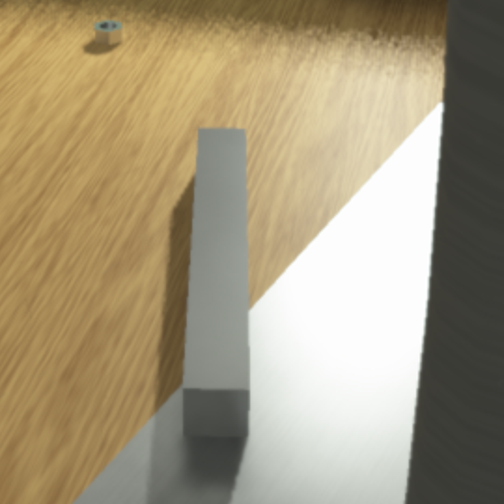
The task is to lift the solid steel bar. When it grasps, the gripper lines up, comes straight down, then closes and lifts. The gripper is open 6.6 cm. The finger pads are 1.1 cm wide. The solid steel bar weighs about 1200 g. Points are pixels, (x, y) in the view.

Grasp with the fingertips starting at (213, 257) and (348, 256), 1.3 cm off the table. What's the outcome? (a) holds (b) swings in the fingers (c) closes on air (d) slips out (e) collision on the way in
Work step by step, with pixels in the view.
Way in: a finger hits the solid steel bar at (213, 230).
Answer: e
